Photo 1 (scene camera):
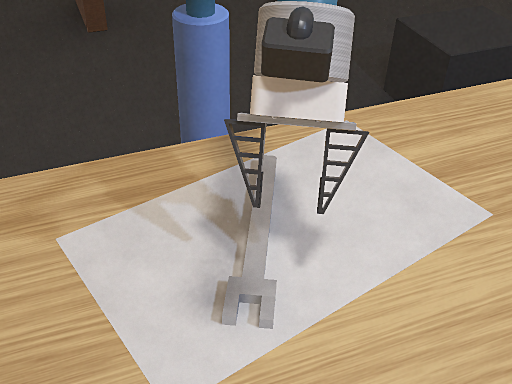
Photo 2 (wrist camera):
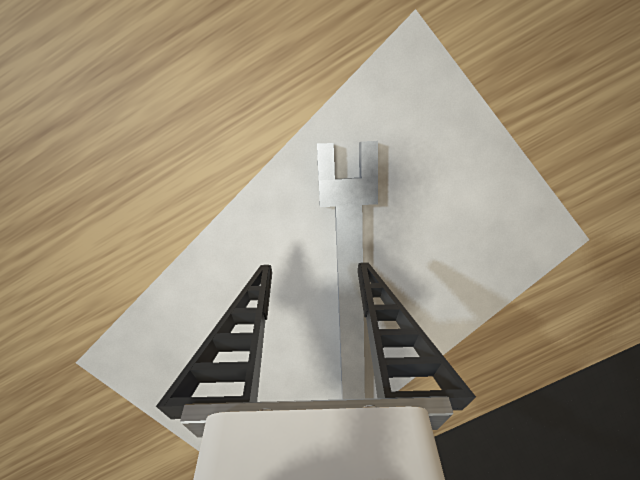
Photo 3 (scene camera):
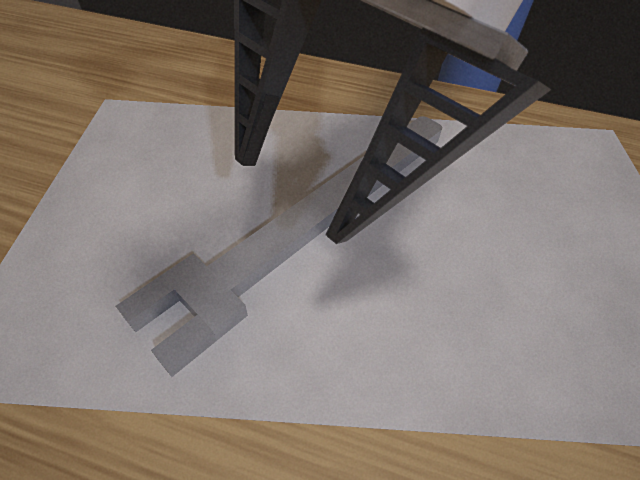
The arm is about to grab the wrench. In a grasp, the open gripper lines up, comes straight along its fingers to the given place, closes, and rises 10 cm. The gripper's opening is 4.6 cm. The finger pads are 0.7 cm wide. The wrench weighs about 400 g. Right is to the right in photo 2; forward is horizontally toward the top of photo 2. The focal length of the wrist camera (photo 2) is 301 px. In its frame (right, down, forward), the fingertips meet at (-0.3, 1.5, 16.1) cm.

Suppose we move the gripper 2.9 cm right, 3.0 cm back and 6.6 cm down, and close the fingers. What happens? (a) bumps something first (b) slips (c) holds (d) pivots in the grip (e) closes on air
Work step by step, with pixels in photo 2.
Open fingertips: (322, 275) and (381, 274)
Their height above the table: 0.3 cm
Way in: clear.
The fingers overlap it by 1.1 cm from their tips.
Width at the pads: 1.8 cm
Once gripped, the pads press on it head-on.
Weight: about 400 g
Center of mass: (350, 280)
The pads can hold that.
Answer: c
